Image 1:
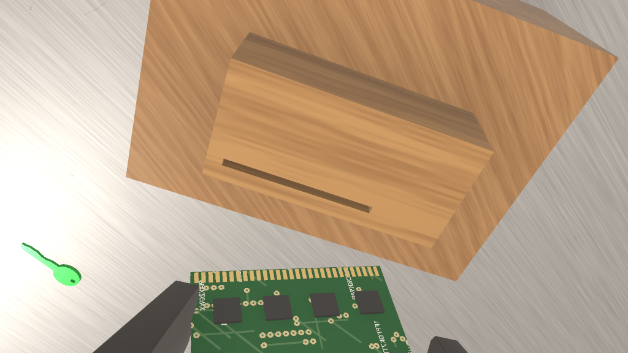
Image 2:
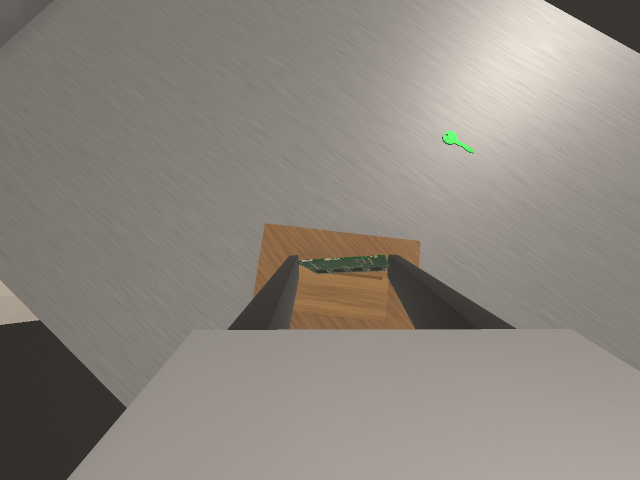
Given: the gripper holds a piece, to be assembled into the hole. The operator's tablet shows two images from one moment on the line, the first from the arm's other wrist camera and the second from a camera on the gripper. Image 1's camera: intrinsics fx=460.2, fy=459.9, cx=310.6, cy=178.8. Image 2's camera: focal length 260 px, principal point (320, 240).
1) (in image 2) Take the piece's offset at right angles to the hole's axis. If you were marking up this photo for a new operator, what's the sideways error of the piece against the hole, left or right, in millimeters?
Left, 2.2 mm

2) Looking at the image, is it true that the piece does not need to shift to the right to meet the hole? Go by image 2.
No

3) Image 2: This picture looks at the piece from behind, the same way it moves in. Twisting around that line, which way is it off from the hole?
Counterclockwise.

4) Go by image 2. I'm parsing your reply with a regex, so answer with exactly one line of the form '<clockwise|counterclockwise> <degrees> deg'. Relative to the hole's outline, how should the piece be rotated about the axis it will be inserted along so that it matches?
clockwise 7 deg

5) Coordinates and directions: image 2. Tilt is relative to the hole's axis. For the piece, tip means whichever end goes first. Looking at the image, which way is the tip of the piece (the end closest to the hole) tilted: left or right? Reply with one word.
right

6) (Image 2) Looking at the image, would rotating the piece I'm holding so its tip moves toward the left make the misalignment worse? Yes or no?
No

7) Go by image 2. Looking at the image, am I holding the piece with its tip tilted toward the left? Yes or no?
No

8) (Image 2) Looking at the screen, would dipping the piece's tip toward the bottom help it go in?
No

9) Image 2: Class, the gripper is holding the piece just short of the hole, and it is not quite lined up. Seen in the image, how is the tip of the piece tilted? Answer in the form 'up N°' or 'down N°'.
down 8°
